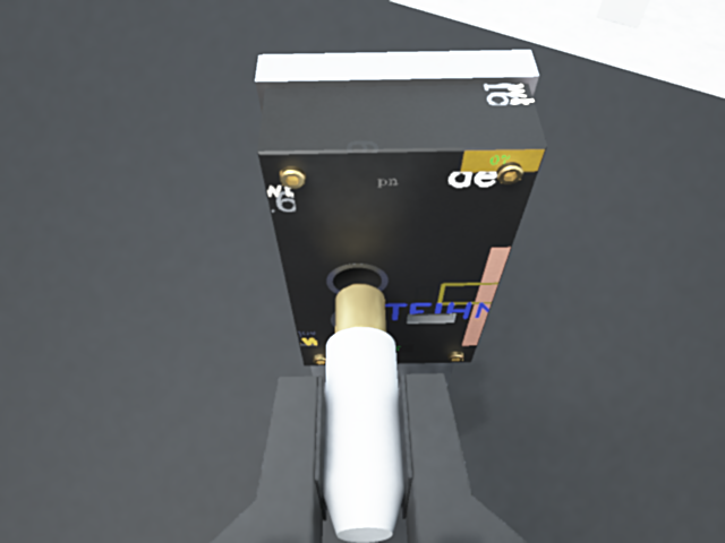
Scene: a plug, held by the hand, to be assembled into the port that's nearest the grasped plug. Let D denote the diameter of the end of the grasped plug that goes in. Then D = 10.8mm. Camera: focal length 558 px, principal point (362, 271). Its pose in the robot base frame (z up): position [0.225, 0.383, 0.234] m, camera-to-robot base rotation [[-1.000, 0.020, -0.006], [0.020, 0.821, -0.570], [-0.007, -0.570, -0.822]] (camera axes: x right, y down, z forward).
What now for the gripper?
Tilt the plug's back end 5° further from the camera, pivoting on its leading end. Shift the plug 1 mm to the left and 1 mm further from the camera. Then slide it straight in.

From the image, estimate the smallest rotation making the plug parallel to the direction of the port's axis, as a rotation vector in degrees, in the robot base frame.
[-5, 0, 0]

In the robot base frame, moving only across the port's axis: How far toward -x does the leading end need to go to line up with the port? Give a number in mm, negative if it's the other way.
-1

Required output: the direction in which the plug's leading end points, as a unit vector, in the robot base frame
[0.00, -1.00, -0.09]

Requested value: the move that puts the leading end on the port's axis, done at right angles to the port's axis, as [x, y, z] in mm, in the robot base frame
[0.6, 0.0, -0.5]
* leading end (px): (360, 294)
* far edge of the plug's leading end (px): (360, 304)
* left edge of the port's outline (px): (332, 281)
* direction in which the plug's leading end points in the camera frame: [-0.02, -0.77, 0.64]
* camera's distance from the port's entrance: 12.9 cm
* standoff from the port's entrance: 4 mm
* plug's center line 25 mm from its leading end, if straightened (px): (362, 399)
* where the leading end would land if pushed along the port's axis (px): (359, 280)
